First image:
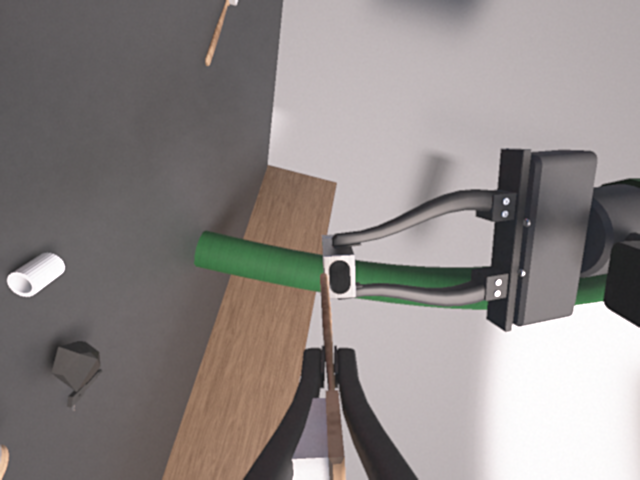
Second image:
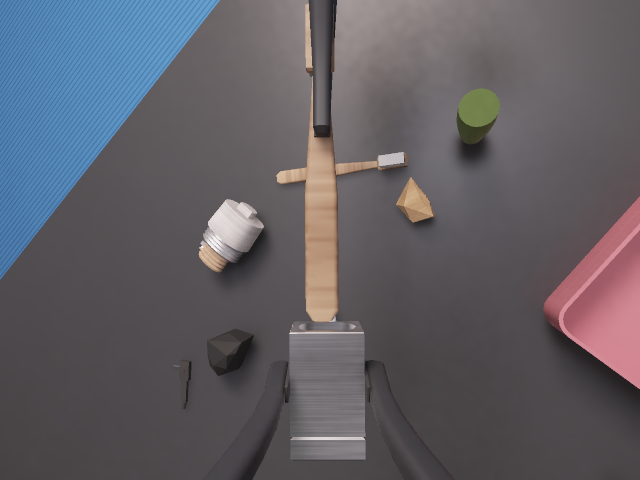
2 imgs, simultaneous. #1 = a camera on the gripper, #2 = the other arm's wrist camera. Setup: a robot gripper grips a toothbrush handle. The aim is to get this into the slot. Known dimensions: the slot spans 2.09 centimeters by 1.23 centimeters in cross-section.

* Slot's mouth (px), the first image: x=339, y=277
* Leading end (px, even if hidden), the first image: x=324, y=281
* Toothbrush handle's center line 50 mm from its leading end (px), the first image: x=327, y=326
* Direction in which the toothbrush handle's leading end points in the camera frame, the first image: [-0.02, -0.28, 0.96]
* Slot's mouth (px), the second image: x=326, y=326
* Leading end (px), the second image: x=322, y=320
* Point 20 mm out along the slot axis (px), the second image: x=326, y=271
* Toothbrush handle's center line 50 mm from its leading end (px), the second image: x=321, y=192
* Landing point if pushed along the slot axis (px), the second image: x=322, y=320
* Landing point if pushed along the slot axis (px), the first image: x=324, y=280
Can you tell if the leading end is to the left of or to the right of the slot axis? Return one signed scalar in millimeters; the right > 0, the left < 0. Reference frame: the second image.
-1.6
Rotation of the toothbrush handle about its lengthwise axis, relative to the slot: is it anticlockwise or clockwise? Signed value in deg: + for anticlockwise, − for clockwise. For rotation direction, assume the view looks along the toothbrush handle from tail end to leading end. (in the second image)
0
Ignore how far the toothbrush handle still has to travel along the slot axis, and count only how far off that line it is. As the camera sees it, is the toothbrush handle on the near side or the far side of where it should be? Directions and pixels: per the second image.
the far side
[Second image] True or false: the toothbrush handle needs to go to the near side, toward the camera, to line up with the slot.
True
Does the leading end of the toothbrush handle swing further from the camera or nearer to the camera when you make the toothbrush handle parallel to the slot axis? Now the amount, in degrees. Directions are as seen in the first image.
0°
